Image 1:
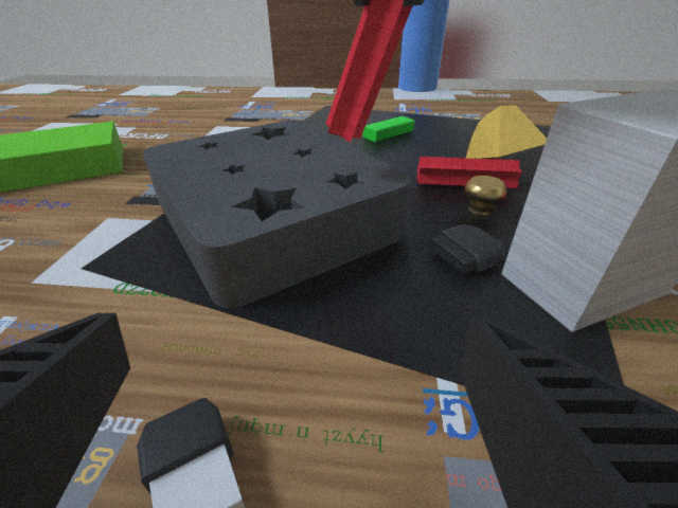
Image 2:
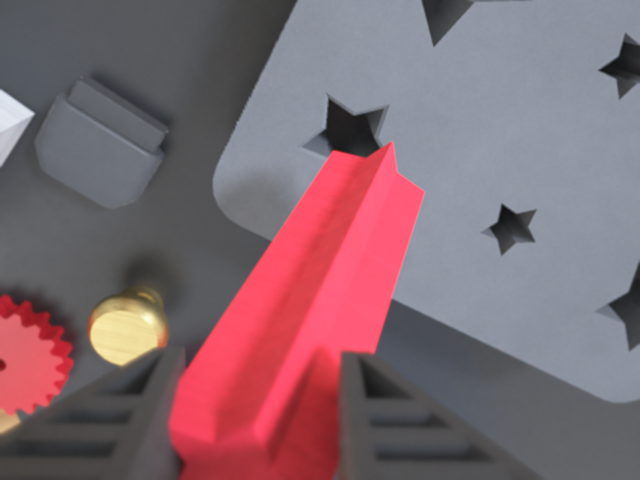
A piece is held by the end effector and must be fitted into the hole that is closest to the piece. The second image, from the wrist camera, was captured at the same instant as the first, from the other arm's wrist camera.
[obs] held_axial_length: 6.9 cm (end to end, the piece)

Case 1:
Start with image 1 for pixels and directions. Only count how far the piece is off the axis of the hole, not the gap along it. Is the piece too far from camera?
Yes
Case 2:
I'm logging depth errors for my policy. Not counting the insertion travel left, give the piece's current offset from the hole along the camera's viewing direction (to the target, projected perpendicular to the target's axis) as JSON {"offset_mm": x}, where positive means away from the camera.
{"offset_mm": 3.1}
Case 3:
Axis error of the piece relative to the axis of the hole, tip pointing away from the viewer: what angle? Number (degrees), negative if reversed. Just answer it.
+1
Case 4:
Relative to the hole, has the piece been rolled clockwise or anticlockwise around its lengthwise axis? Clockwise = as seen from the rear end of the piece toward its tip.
anticlockwise
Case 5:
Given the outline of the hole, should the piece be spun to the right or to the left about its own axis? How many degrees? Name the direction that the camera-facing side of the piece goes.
left, 27°
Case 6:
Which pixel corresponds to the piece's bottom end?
(341, 133)
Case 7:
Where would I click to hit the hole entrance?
(346, 179)
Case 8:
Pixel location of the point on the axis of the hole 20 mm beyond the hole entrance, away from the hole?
(346, 143)
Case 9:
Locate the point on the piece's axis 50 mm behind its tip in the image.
(380, 26)
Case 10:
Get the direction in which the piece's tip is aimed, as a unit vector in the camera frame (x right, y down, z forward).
[-0.32, 0.75, 0.57]
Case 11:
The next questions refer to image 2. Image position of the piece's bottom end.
(373, 183)
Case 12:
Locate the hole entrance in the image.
(348, 141)
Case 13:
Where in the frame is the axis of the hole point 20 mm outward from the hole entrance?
(354, 168)
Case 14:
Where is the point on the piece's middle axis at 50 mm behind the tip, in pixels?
(291, 354)
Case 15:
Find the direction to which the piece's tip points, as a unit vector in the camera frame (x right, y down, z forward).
[0.29, -0.53, 0.80]
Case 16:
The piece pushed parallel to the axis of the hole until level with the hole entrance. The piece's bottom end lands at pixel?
(363, 148)
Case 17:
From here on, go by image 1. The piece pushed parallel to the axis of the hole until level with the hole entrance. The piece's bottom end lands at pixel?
(341, 176)
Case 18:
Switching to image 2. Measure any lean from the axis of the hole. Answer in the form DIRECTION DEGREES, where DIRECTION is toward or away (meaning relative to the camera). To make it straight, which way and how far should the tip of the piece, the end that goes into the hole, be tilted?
away 3
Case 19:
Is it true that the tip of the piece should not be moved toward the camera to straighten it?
Yes
